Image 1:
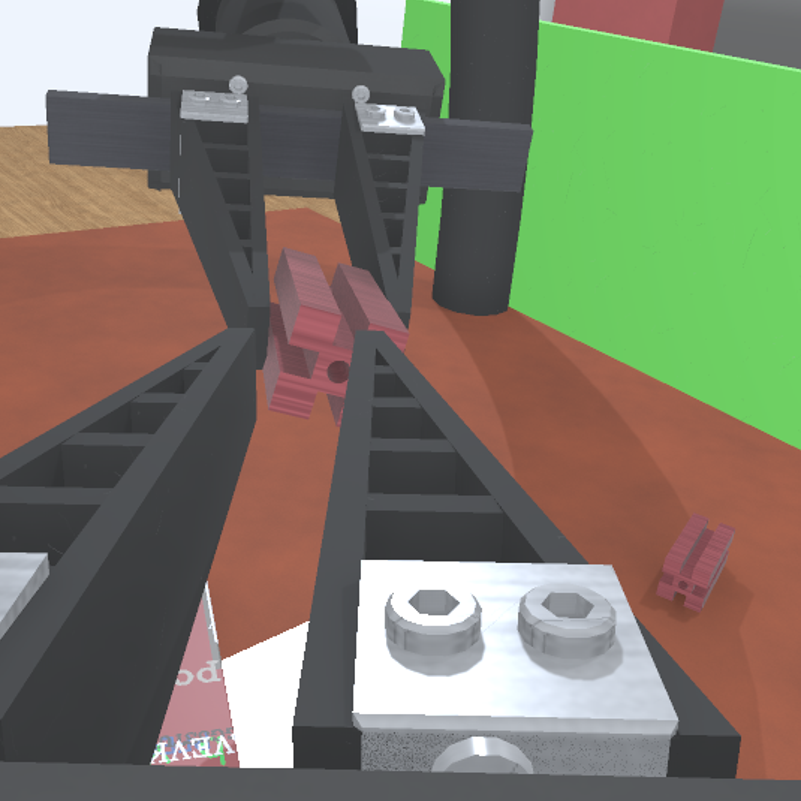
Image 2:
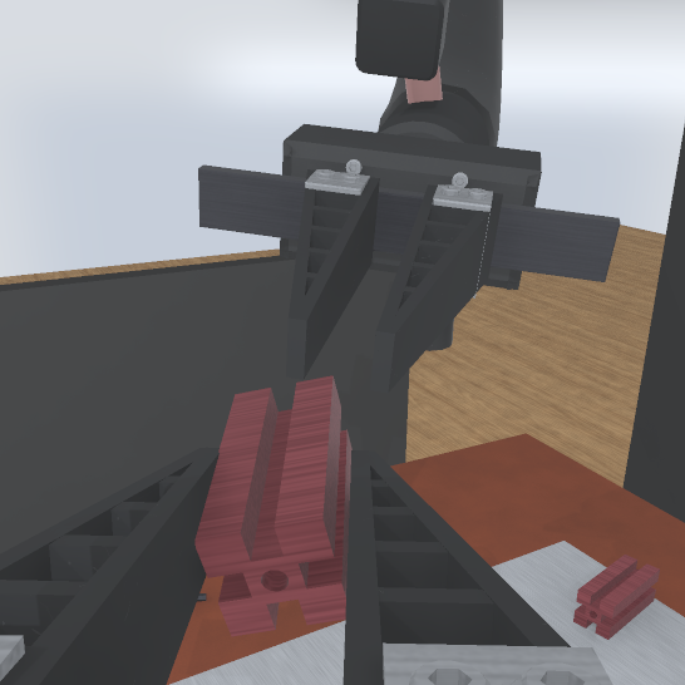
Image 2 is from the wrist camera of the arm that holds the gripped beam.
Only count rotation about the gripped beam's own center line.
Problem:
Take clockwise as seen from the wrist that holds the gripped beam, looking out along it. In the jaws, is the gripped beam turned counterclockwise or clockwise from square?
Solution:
Counterclockwise
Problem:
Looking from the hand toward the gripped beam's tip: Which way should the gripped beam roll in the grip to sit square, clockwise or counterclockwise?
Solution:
Clockwise
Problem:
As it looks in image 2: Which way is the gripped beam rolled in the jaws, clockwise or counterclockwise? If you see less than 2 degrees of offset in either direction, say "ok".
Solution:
Counterclockwise
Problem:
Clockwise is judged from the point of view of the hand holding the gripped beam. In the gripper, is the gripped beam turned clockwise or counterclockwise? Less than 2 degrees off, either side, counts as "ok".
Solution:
Counterclockwise
